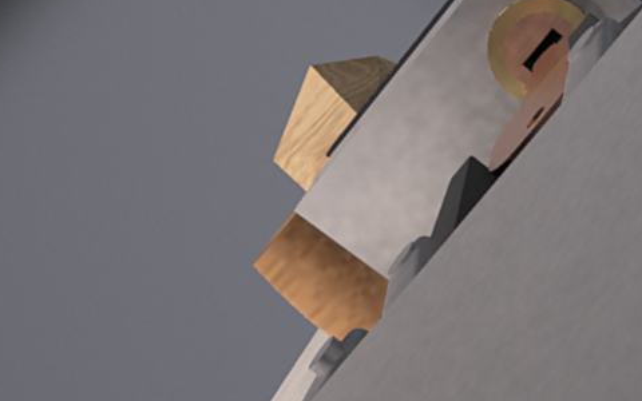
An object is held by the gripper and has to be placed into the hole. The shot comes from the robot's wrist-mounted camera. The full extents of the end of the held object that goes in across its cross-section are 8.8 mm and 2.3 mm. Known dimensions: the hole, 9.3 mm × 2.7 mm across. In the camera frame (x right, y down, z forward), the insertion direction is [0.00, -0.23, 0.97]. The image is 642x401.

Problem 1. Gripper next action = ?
It's lined up and straight, so push it straight in.
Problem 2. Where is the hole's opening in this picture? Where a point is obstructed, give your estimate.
[542, 50]
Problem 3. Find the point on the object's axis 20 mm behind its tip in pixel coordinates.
[544, 88]
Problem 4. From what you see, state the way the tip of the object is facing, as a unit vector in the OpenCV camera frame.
[0.00, -0.23, 0.97]
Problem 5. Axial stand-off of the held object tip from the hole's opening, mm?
Unclear when looking along the axis: roughly 0 to 17 mm. A look from the side would settle it.
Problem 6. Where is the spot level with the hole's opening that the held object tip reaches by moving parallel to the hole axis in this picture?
[543, 51]
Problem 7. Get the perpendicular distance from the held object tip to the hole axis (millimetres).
0 mm
